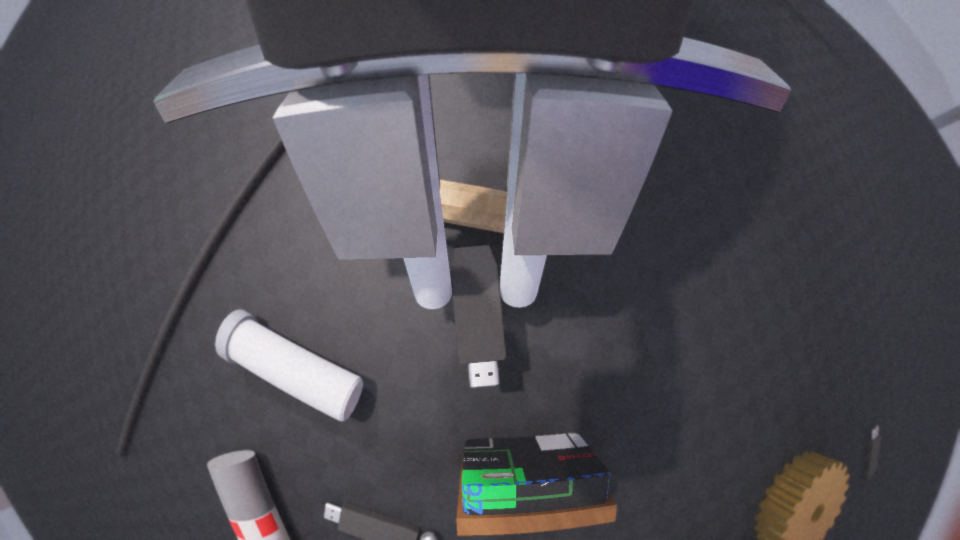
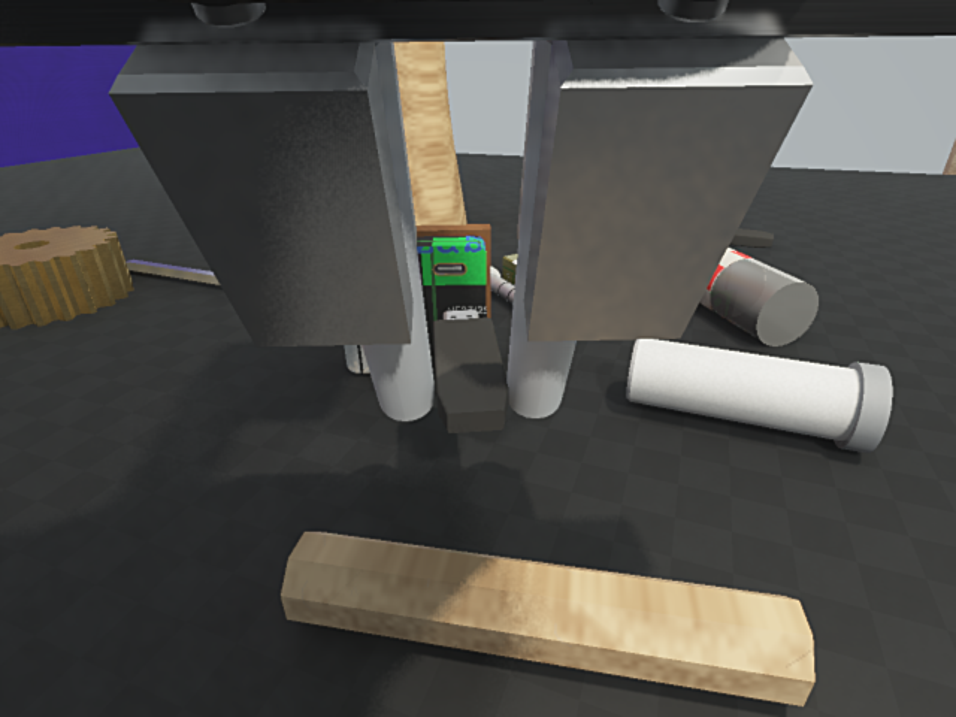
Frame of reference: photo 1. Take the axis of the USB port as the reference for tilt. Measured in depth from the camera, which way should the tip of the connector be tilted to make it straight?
Away from the camera
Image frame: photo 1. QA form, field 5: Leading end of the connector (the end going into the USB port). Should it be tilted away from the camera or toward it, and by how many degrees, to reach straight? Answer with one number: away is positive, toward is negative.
5°
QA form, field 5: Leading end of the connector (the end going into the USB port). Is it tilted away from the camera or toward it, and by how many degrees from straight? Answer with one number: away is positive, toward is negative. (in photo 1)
-5°
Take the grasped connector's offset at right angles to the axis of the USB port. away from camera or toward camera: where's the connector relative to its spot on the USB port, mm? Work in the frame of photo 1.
away from camera, 1.7 mm
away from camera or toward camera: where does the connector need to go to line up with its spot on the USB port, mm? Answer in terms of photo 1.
toward camera, 1.7 mm
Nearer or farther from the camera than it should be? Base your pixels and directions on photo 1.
farther
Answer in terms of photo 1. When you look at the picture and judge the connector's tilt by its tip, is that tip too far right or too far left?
The tip is too far right.
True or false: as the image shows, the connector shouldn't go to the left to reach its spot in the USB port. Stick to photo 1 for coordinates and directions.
True
